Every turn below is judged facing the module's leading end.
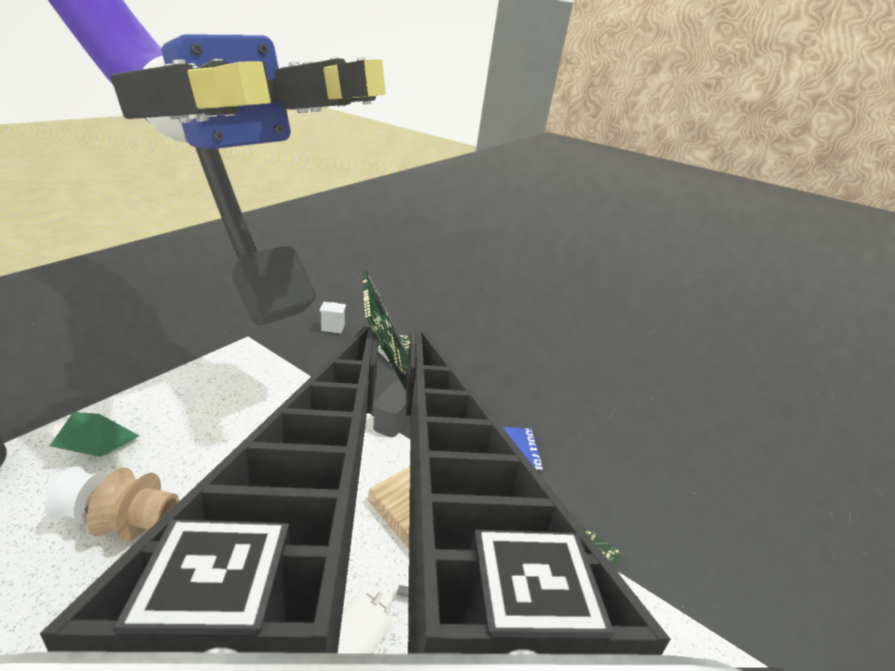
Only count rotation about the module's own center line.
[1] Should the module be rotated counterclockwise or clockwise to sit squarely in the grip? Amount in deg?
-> counterclockwise, 28.0°
